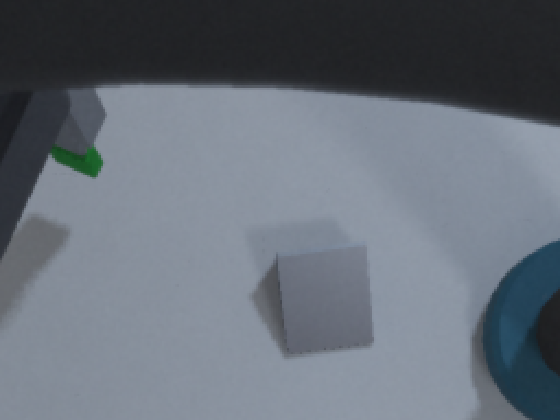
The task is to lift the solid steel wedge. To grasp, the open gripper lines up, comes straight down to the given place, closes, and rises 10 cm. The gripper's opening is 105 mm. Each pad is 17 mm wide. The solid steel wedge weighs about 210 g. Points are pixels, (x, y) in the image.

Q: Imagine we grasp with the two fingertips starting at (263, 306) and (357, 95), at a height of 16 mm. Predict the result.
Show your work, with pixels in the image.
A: Way in: clear.
The fingers overlap it by 10 mm from their tips.
They meet a corner or a slope.
That's too steep for friction to hold.
Answer: It slips out of the fingers as they lift.
